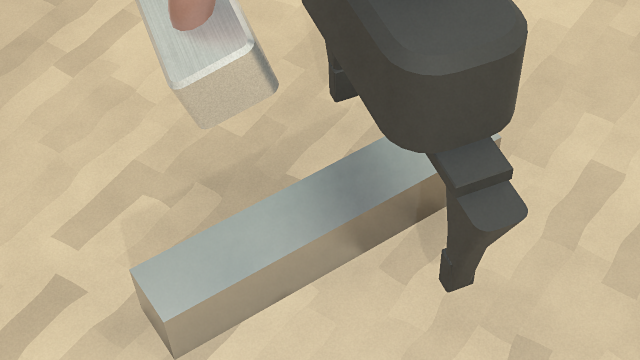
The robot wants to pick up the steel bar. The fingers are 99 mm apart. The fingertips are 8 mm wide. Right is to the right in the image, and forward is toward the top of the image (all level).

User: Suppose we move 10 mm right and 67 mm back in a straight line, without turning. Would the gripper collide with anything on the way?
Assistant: Yes
